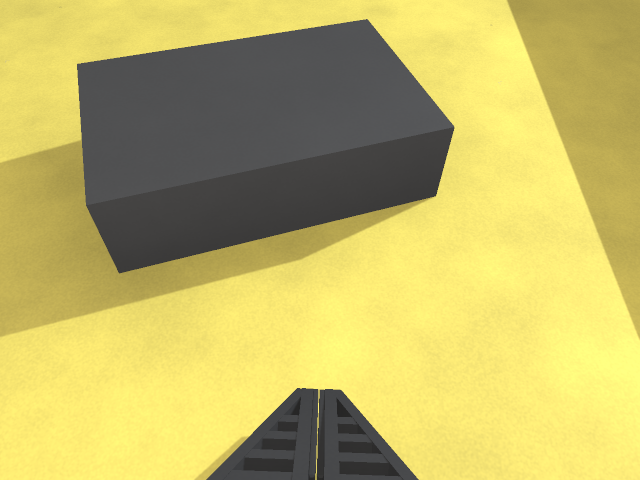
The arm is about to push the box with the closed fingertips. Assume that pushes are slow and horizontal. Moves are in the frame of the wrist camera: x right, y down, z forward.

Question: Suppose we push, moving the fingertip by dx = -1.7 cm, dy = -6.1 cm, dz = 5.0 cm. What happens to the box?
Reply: It slides along with almost no turn.
